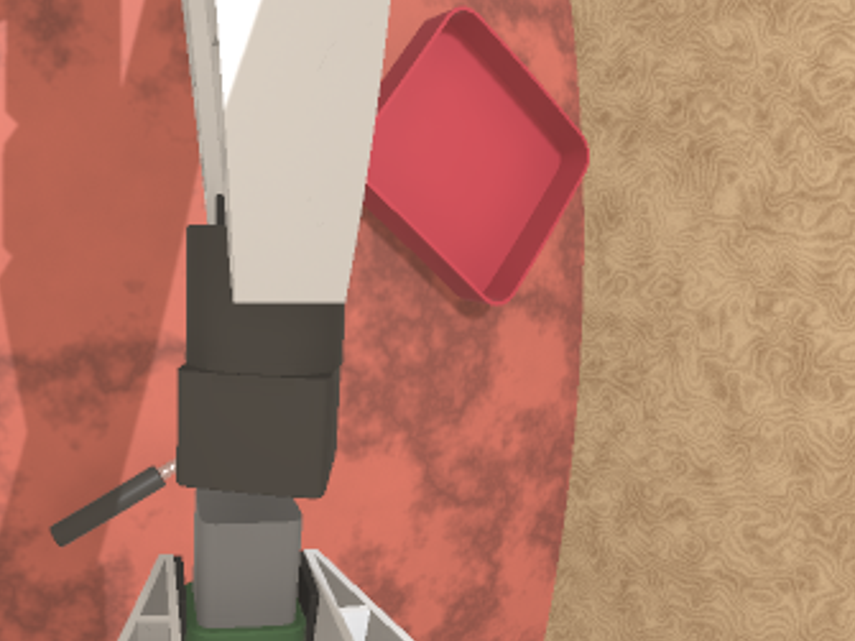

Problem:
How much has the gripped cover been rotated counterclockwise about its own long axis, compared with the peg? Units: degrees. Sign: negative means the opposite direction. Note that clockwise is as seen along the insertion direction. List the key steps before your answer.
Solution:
Across its leading end, its midline runs from [193, 462] to [330, 474]
Matched to the peg, that would run from [191, 470] to [329, 466]
So it's rolled about 19° clockwise
So: -19
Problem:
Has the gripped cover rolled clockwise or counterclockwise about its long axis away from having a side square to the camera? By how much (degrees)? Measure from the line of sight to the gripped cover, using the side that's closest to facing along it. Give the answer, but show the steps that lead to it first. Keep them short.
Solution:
Across its leading end, its midline runs from [193, 462] to [330, 474]
Square to the camera, that would run from [191, 466] to [330, 470]
So it's rolled about 10° clockwise
So: clockwise, 10°
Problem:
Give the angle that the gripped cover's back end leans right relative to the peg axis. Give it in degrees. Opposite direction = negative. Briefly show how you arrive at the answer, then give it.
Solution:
Leading end at [261, 468]
20 mm back along its center line: [264, 363]
If it were straight, that would be at [264, 363]
The difference has a component of 0.0 px right
At about 5.59 px/mm, that's 0.0 / 5.59 = 0.0 mm
Its back end leans asin(0.0 / 20) = 0° that way
So: 0
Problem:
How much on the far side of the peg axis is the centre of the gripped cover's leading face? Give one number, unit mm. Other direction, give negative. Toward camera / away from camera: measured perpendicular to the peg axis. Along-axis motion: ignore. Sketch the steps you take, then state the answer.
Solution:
Leading end at [261, 468], peg at [246, 503]
Gap along the axis ≈ 9.0 mm
Pushed straight on, it lands at [259, 513]
Its miss has a component of 9.9 px to the near side
Scale that way ≈ 2.02 px/mm
Offset = 9.9 / 2.02 = 4.9 mm
So: -4.9
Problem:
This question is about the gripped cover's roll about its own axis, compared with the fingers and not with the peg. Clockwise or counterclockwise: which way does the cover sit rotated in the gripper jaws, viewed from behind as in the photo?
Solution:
Clockwise
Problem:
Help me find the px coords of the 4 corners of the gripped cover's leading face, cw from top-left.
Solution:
[210, 442], [336, 451], [323, 500], [173, 486]
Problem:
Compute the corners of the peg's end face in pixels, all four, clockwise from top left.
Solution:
[194, 486], [286, 483], [305, 520], [201, 524]
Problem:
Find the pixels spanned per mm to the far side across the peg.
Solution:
2.0
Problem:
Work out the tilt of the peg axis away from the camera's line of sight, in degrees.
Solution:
67°
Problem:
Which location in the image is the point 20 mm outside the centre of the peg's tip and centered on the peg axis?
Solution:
[250, 404]
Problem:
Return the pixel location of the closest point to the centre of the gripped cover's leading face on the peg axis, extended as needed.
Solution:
[248, 459]
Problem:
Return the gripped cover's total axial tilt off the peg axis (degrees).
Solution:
0°
